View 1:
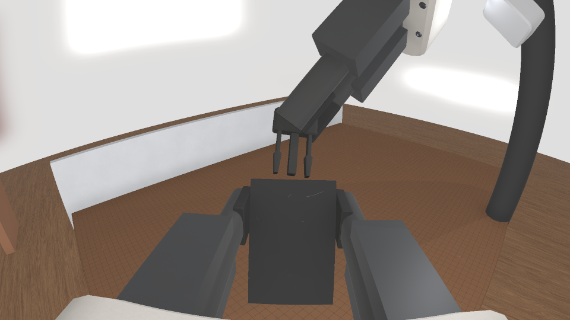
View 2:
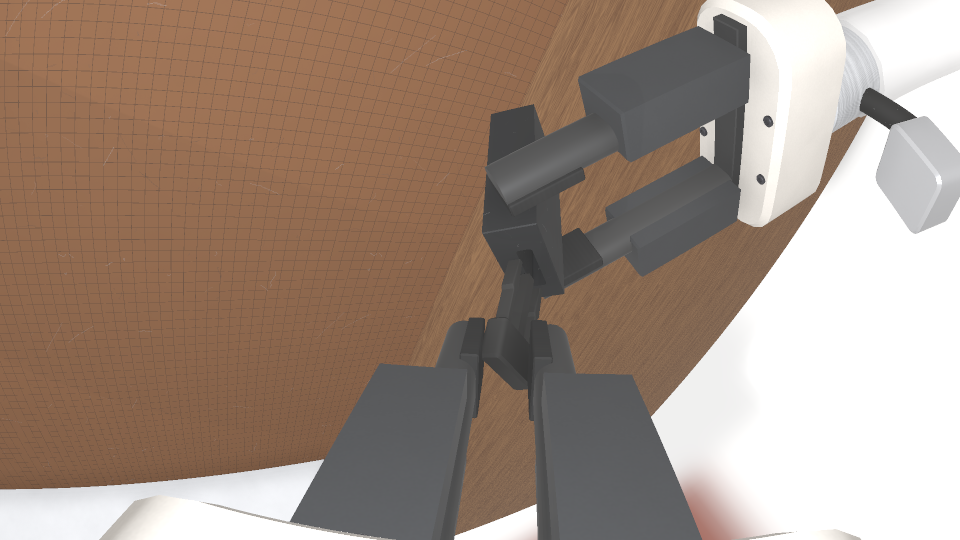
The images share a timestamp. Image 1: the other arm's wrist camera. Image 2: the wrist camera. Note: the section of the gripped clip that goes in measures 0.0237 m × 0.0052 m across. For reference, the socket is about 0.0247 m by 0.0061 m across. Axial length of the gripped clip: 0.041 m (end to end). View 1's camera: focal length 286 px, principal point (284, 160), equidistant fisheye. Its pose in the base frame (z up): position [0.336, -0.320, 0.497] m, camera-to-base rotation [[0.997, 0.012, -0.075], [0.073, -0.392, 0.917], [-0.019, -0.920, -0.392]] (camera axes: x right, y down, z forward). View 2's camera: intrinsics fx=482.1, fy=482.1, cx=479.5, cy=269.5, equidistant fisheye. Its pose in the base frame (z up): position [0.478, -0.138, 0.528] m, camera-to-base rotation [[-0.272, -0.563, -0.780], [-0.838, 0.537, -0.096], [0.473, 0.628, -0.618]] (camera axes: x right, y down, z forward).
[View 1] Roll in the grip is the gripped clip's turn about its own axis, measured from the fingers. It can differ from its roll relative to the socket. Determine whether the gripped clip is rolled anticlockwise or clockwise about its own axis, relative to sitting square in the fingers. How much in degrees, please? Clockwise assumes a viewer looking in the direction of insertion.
anticlockwise, 27.6°

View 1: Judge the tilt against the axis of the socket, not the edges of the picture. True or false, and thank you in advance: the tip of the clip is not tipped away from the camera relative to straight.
True

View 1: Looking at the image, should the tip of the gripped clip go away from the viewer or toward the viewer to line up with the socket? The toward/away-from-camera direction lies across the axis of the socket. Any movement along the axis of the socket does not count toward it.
toward

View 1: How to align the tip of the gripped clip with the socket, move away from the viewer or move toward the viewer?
toward

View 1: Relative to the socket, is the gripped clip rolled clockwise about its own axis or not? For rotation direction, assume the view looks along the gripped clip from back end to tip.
no

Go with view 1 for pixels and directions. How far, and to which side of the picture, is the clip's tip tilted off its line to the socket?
3.2° to the left

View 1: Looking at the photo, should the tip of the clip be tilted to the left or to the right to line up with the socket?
To the right.
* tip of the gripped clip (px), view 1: (291, 175)
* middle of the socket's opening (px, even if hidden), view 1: (290, 181)
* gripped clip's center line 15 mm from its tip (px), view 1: (293, 151)
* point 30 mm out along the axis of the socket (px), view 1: (291, 131)
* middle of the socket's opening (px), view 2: (532, 268)
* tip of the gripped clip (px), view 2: (525, 276)
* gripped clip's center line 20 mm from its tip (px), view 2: (517, 321)
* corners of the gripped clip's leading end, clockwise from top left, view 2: (507, 260), (520, 258), (542, 291), (531, 292)
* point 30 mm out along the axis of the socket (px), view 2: (531, 337)
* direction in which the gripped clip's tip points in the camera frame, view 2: [0.21, -0.80, 0.56]
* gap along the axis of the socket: 3.8 mm
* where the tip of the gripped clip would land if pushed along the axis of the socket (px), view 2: (525, 268)
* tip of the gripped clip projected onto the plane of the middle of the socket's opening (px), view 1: (291, 181)

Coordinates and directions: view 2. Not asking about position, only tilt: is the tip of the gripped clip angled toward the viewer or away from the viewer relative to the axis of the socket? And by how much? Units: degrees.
away, 1.1°
